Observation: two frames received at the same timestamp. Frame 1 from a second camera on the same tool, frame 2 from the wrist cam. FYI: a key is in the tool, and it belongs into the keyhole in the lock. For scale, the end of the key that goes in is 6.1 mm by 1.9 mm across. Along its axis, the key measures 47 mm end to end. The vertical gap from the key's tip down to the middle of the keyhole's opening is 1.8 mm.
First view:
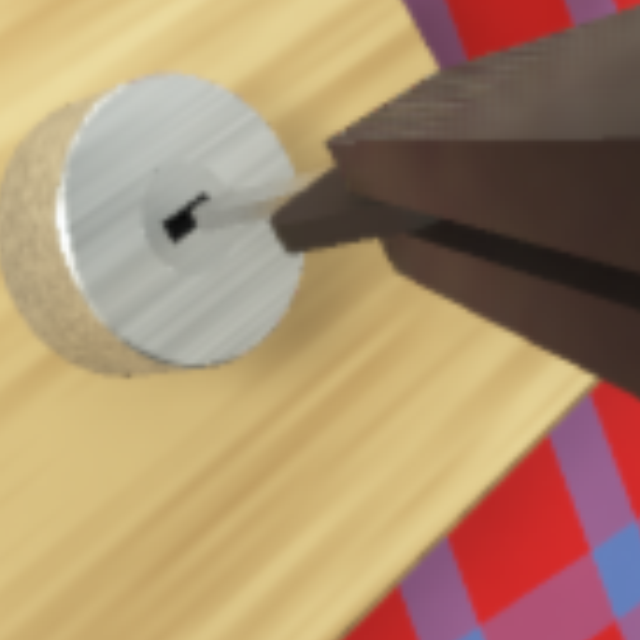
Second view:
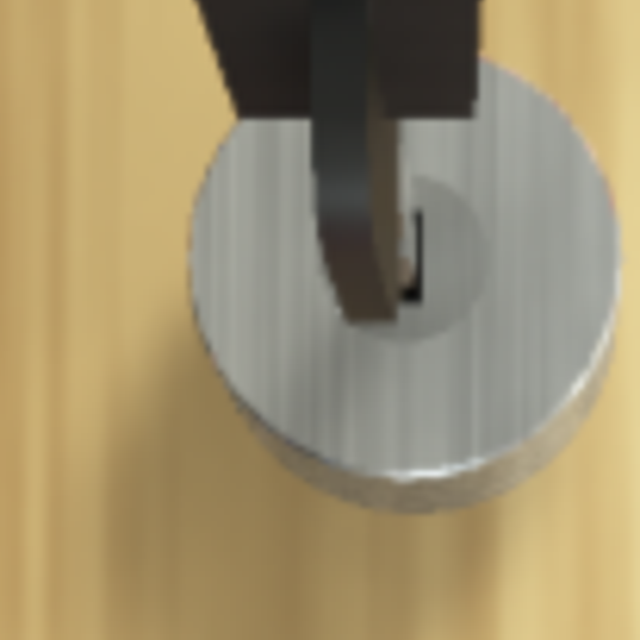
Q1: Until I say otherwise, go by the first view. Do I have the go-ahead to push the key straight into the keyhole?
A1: Yes. It's lined up and straight, so guide it straight in.
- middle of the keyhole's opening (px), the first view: (189, 217)
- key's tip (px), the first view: (201, 213)
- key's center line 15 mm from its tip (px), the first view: (289, 192)
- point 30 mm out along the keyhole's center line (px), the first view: (375, 171)
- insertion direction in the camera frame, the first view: [-0.52, 0.20, 0.83]
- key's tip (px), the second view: (402, 254)
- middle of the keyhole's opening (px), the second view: (404, 257)
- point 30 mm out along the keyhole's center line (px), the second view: (372, 107)
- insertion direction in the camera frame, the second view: [0.00, 0.03, 1.00]
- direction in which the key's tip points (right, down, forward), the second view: [0.01, 0.03, 1.00]
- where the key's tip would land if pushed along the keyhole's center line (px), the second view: (404, 261)
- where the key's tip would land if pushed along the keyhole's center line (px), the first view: (191, 216)
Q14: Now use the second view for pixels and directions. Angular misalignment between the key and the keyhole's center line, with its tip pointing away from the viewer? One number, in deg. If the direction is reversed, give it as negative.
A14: 0.0
